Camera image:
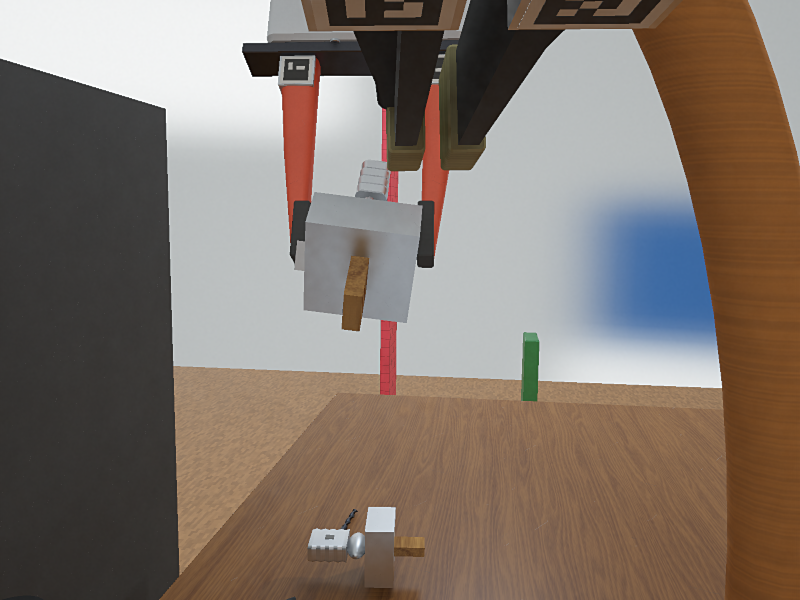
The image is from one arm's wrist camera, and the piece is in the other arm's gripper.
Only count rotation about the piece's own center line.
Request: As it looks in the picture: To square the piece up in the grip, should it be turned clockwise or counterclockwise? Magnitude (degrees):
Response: 8° counterclockwise
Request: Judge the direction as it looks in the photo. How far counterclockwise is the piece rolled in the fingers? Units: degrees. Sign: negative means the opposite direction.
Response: -8
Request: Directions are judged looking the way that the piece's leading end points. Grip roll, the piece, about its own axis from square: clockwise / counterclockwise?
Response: counterclockwise
